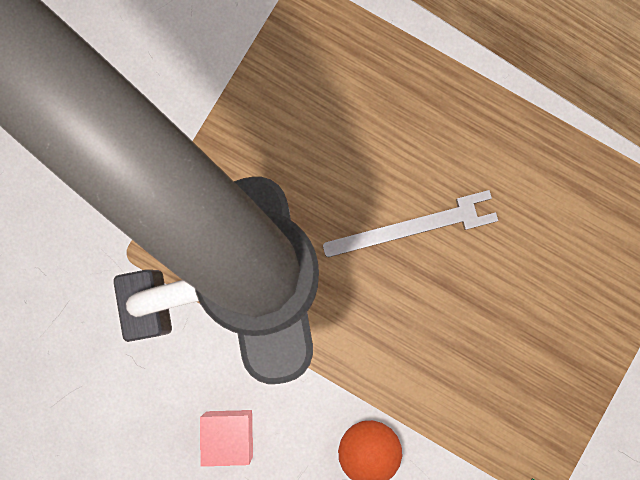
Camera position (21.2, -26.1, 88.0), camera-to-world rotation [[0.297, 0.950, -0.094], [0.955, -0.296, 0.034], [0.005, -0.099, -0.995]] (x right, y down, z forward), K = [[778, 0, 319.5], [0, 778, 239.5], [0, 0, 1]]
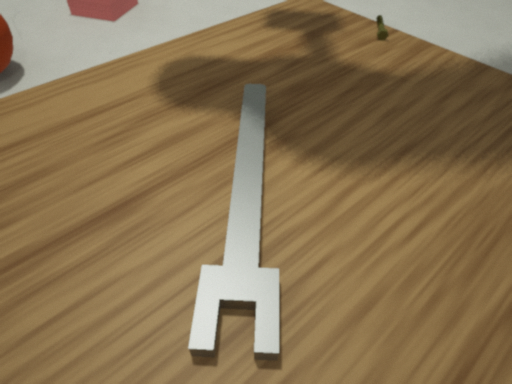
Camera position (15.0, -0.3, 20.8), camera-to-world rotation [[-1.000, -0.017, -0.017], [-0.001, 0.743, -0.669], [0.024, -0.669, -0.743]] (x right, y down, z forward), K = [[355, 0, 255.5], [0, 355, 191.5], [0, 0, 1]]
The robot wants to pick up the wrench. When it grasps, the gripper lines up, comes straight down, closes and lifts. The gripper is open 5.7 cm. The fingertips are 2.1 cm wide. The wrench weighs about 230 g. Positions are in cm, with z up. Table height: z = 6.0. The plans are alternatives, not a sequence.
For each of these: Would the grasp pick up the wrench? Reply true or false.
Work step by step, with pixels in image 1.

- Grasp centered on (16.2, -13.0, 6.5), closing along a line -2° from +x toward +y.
Open fingertips: (413, 209) and (428, 261)
Their height above the table: 0.5 cm
Way in: clear.
The fingers overlap it by 0.4 cm from their tips.
Width at the pads: 1.5 cm
Once gripped, the pads press on it head-on.
Weight: about 230 g
Center of mass: (416, 226), 0.2 cm horizontally from the middle of where it's gripped
The pads can hold that.
Answer: true

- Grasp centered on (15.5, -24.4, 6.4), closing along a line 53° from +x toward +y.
Open fingertips: (290, 252) and (341, 270)
Their height above the table: 0.4 cm
Way in: clear.
The fingers overlap it by 0.5 cm from their tips.
They only catch its edge, so the first finger pushes it aside.
Answer: false
